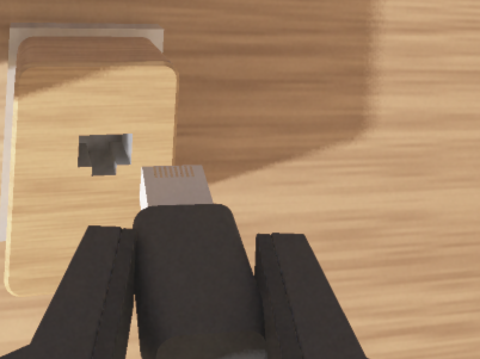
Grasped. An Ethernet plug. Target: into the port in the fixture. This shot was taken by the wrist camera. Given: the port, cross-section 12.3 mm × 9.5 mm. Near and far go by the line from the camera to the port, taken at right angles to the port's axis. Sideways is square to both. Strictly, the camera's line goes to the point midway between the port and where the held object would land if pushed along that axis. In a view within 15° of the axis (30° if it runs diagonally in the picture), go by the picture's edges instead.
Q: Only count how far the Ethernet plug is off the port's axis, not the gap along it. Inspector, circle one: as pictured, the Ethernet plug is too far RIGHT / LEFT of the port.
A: Right
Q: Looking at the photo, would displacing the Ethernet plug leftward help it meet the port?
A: Yes
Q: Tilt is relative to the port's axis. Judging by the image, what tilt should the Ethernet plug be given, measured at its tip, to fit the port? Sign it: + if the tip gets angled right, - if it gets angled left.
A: -9°
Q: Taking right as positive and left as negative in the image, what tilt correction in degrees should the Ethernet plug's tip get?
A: -9°
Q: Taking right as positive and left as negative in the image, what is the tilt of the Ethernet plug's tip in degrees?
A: 9°
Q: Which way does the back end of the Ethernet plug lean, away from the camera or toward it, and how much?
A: Away from the camera, 8 degrees.
